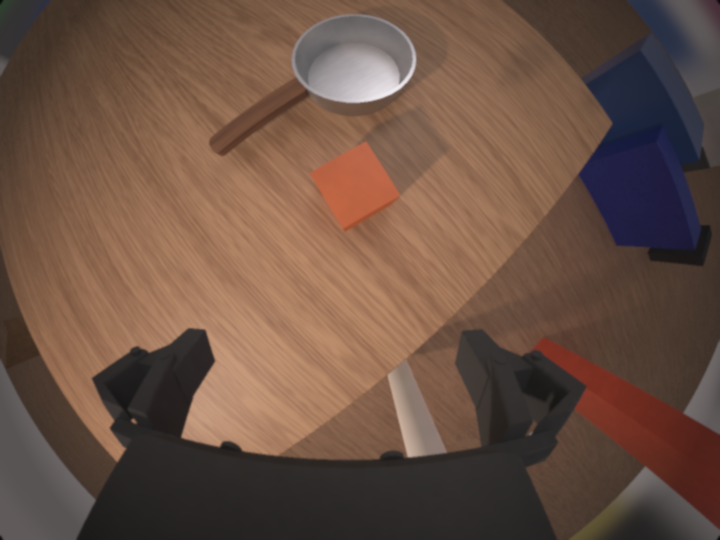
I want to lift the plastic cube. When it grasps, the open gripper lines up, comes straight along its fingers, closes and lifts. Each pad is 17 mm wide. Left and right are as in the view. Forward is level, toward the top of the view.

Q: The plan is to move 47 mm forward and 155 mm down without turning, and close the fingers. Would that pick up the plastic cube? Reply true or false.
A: false
